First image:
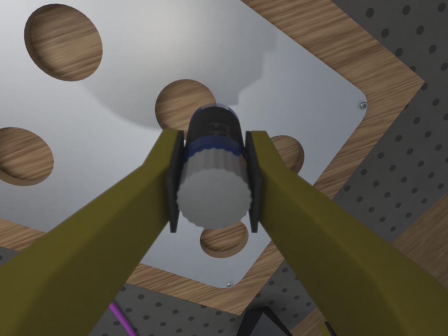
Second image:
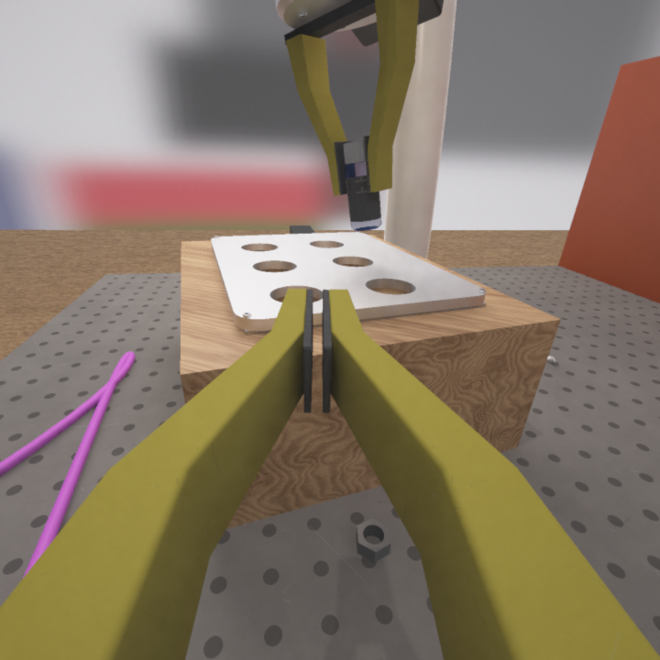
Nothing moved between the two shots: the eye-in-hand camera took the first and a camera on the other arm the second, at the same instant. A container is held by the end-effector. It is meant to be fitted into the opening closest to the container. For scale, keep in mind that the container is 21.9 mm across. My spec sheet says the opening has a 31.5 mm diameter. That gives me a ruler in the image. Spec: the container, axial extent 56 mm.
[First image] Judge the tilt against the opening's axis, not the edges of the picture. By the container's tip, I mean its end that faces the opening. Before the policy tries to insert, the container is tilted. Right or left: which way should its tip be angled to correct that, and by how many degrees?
Left, 10 degrees
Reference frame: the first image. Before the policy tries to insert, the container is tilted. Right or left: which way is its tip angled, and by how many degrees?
Right, 10 degrees
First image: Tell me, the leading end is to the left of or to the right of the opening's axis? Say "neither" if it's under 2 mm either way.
right
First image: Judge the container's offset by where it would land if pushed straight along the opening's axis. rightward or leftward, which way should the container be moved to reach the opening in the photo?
leftward
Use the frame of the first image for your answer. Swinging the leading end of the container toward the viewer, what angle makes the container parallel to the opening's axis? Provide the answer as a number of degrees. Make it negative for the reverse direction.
-1
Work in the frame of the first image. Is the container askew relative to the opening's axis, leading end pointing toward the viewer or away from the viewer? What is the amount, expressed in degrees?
toward, 1 degree
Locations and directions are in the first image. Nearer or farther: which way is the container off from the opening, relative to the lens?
Farther
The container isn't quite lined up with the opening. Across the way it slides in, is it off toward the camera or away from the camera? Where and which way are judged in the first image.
away
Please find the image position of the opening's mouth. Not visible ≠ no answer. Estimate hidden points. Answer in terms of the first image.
(186, 111)
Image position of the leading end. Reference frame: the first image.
(214, 126)
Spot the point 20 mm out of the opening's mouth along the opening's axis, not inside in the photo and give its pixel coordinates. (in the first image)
(189, 122)
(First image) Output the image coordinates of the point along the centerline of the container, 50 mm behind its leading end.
(214, 189)
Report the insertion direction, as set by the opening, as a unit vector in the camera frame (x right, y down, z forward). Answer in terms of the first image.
[-0.18, -0.42, 0.89]
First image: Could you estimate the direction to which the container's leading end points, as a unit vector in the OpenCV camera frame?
[-0.02, -0.49, 0.87]
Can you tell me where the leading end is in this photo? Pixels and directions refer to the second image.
(366, 228)
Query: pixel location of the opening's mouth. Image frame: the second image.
(352, 261)
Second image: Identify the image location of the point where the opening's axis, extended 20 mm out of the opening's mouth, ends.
(354, 234)
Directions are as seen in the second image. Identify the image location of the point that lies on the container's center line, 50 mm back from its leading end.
(359, 151)
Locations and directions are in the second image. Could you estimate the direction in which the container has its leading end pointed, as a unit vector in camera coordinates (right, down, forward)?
[0.13, 0.91, 0.40]
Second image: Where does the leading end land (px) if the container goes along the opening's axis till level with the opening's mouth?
(363, 264)
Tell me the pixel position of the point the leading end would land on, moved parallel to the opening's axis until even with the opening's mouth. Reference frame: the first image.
(207, 110)
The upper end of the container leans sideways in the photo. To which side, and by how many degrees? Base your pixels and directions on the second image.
Left, 10°
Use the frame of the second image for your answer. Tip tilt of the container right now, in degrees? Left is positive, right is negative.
-10°
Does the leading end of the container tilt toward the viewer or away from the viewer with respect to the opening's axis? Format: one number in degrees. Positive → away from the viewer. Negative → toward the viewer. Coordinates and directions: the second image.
-1
